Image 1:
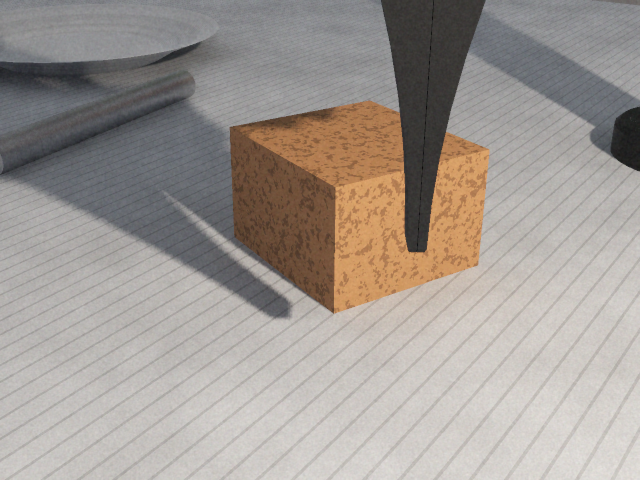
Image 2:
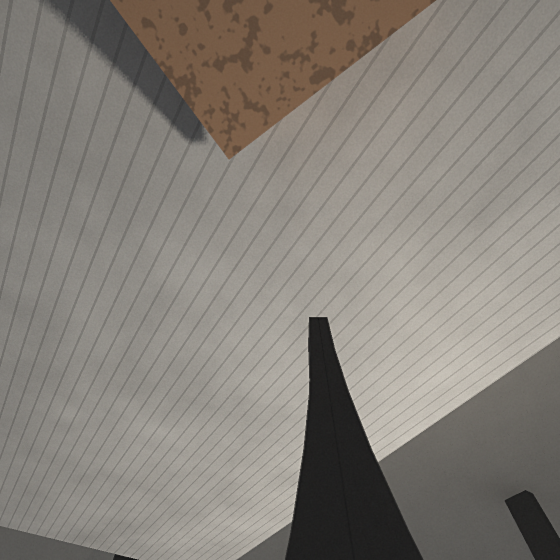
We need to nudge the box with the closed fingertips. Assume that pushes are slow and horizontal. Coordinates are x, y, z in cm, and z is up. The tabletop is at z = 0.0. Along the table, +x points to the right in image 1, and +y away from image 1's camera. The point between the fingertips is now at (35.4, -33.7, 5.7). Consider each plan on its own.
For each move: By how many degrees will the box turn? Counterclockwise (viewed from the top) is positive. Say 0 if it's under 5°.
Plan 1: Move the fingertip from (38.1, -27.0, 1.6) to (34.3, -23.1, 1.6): 0
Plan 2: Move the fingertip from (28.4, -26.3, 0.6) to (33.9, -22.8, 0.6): 0
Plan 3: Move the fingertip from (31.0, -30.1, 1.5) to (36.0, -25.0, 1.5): 39
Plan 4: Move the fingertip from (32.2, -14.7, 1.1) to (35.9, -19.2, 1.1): -24
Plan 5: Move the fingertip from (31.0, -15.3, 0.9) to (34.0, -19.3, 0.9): -14
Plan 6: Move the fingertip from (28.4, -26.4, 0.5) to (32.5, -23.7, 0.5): 0
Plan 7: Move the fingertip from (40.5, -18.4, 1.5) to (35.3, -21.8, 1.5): 0
